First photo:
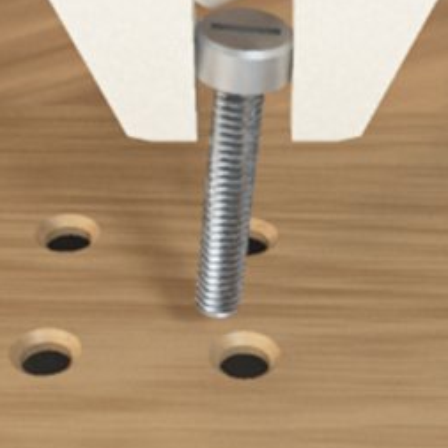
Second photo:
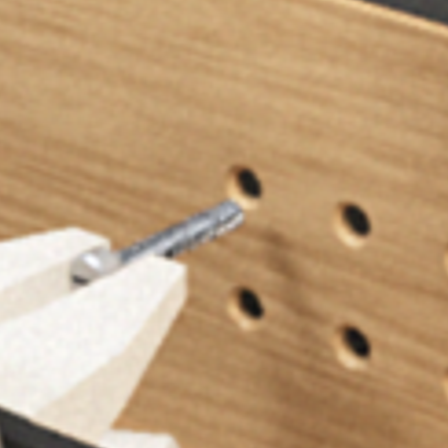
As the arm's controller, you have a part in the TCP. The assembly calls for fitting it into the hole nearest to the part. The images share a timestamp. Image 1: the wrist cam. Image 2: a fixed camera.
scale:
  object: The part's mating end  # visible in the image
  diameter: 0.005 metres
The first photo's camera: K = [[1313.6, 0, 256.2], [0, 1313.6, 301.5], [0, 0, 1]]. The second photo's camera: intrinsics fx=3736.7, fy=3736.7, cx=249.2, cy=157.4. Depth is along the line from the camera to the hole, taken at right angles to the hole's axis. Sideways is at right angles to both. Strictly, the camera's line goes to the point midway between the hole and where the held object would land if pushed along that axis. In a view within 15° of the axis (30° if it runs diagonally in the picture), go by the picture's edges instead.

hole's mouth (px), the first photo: (244, 354)
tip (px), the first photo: (217, 304)
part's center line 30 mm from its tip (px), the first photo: (242, 58)
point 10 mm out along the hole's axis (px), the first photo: (245, 284)
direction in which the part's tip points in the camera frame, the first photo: [-0.10, 0.77, 0.63]
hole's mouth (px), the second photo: (243, 187)
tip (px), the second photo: (234, 212)
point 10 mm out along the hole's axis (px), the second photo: (204, 208)
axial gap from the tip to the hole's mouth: 6 mm
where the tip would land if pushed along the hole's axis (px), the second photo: (258, 199)
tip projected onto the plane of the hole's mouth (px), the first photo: (217, 347)
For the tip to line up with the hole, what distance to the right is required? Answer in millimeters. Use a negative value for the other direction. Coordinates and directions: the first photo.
3
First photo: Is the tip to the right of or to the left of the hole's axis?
left
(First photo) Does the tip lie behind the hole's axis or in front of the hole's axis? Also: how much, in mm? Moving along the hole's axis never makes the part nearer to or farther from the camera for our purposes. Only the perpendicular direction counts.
behind, 1 mm
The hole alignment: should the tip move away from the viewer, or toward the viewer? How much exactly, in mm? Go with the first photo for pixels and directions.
toward, 1 mm
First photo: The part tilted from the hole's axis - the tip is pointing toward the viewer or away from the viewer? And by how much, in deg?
toward, 0.1°
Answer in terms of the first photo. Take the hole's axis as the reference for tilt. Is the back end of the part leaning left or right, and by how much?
Right, 4.5°
